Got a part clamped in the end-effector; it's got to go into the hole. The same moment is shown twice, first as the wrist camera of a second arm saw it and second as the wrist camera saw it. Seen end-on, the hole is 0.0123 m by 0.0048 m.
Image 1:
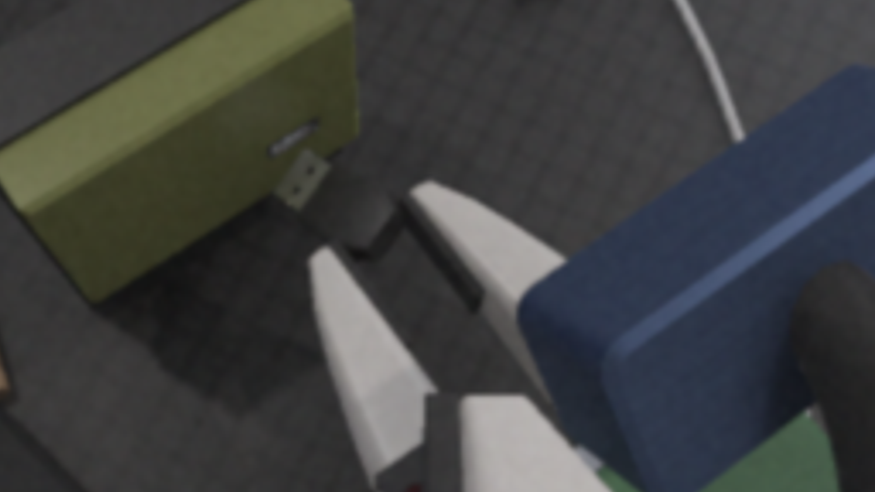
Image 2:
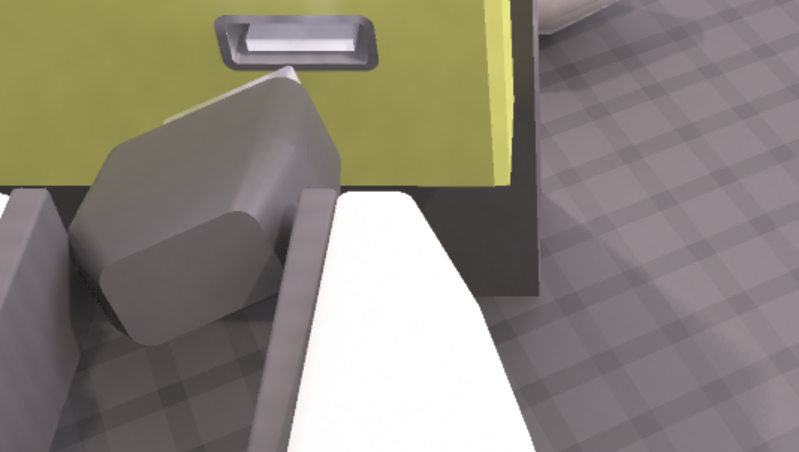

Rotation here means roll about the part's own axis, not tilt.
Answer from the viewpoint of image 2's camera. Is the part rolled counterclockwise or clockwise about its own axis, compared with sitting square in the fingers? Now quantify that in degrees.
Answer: 22 degrees counterclockwise
